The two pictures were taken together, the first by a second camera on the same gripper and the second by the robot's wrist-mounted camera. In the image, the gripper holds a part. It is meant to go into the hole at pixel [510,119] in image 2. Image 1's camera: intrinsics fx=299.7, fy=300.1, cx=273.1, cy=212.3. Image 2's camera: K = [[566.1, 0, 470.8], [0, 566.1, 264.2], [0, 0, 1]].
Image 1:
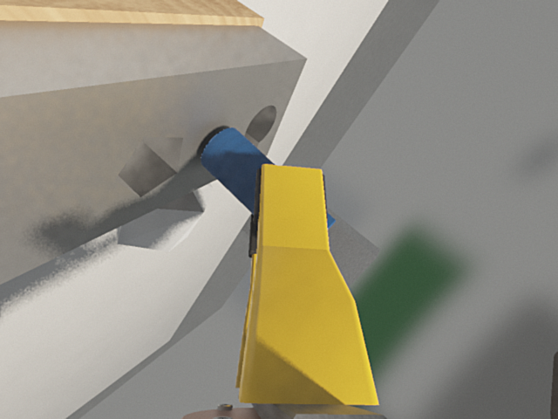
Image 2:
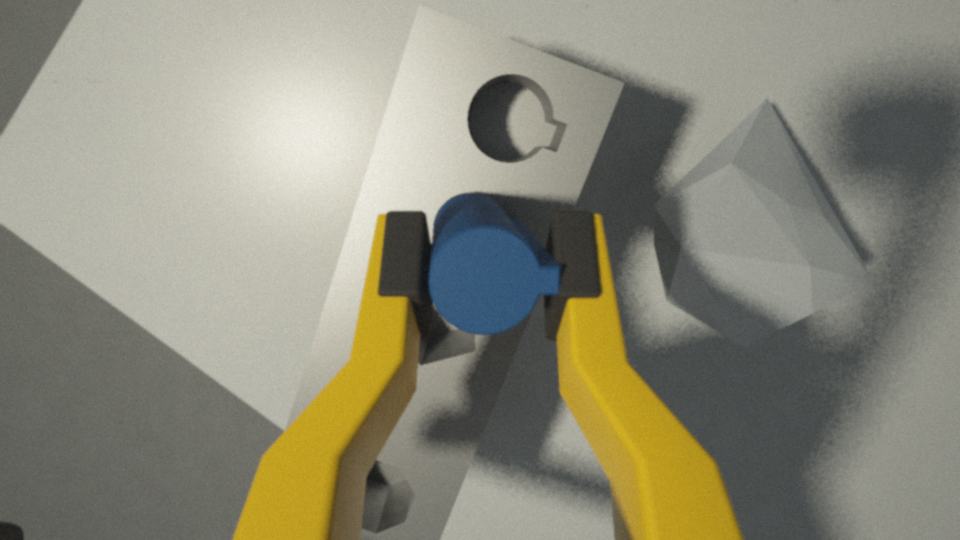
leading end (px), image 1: (219, 147)
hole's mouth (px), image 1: (260, 126)
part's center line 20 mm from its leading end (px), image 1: (254, 180)
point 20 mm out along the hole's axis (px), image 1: (292, 151)
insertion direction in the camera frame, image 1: [-0.74, -0.63, 0.24]
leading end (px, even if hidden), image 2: (470, 229)
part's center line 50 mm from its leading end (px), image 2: (484, 276)
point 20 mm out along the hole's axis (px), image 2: (513, 116)
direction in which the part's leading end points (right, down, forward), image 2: [-0.05, -0.23, 0.97]
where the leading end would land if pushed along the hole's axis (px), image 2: (470, 227)
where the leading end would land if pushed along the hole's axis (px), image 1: (214, 143)
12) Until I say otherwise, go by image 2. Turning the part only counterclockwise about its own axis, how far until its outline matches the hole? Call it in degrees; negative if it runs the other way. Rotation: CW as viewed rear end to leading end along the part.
-20
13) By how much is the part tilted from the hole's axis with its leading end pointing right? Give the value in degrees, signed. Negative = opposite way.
-5
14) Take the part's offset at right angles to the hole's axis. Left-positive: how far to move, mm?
-10.4 mm
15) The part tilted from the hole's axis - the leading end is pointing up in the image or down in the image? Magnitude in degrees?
up, 1°
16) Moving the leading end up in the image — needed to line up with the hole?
yes
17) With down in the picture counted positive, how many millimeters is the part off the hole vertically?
28.7 mm
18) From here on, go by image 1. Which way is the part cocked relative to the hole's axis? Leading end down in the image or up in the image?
up
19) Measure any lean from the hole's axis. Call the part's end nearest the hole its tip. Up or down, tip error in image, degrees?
Up 4°
